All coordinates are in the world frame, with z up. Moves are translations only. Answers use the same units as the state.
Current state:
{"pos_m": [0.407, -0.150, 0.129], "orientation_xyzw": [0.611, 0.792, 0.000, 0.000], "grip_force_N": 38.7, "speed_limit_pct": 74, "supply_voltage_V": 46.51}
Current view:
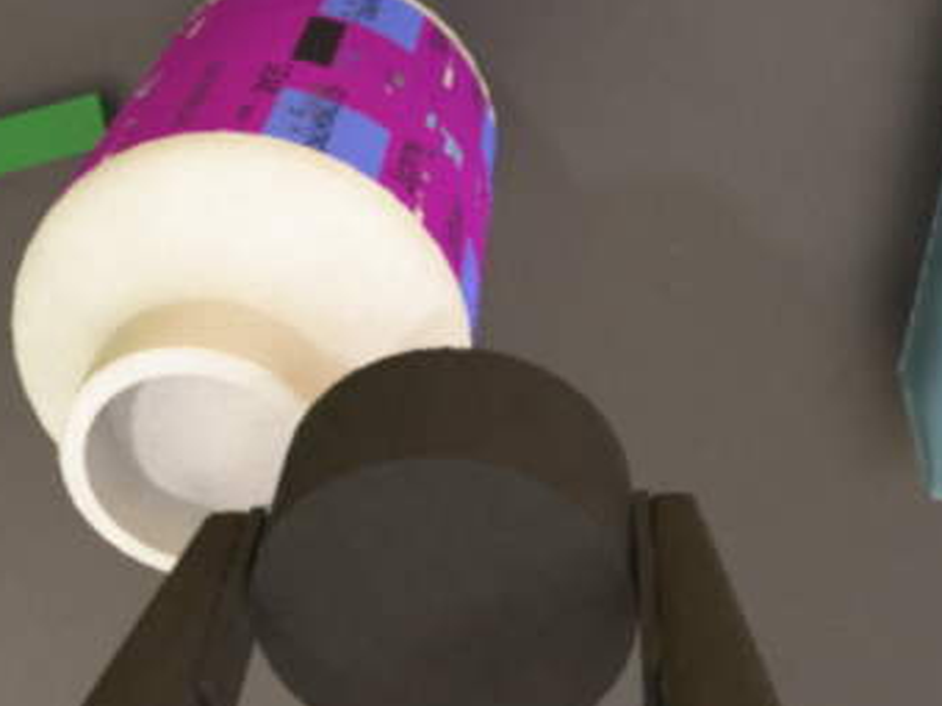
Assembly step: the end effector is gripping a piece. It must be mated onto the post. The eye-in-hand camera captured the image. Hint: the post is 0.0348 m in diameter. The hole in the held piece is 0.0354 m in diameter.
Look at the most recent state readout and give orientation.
[0.611, 0.792, 0.000, 0.000]

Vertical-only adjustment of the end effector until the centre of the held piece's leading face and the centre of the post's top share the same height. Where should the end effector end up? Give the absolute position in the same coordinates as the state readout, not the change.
[0.407, -0.150, 0.117]
